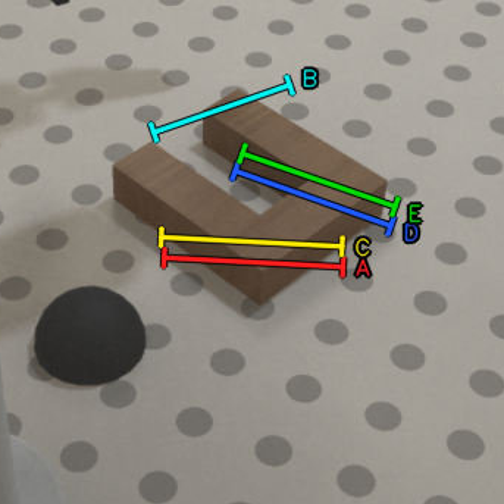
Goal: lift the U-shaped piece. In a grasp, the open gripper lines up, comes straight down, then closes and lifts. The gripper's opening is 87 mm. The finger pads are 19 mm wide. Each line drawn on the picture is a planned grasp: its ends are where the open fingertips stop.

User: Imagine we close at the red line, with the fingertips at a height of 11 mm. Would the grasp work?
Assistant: No
